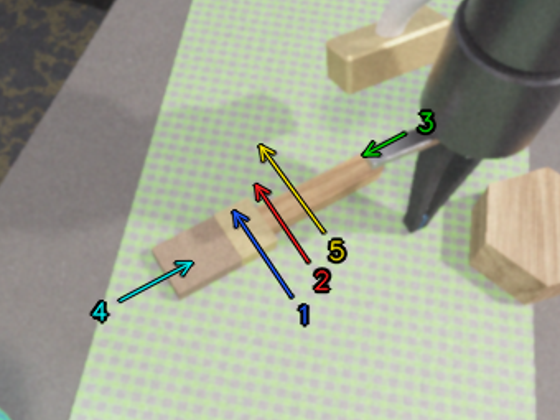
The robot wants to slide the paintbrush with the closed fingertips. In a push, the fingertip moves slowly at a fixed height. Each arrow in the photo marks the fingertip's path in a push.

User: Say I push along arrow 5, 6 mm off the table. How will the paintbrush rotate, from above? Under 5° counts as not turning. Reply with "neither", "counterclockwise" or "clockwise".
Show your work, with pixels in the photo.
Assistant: The push goes from (323, 232) to (260, 146).
In the photo, it goes mostly up.
The center of mass is at (261, 223).
The push's line passes right of the center of mass.
Pushing up, right of the center of mass, turns it counterclockwise.
Answer: counterclockwise
